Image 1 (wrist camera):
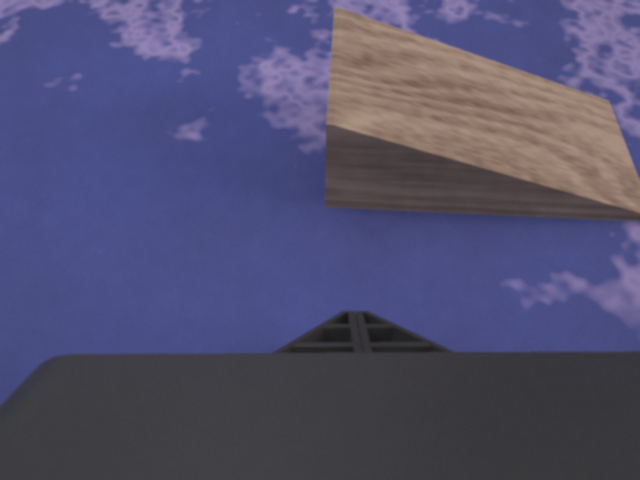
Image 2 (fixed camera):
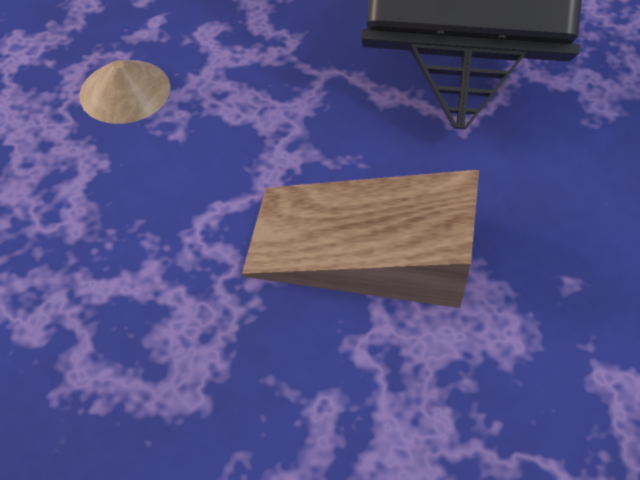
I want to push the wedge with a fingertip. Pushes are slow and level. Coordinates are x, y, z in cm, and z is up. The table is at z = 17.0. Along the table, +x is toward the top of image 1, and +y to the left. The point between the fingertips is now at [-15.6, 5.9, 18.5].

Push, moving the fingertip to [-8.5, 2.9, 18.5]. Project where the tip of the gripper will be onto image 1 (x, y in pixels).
[431, 140]

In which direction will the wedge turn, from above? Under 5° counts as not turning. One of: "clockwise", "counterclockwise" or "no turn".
no turn
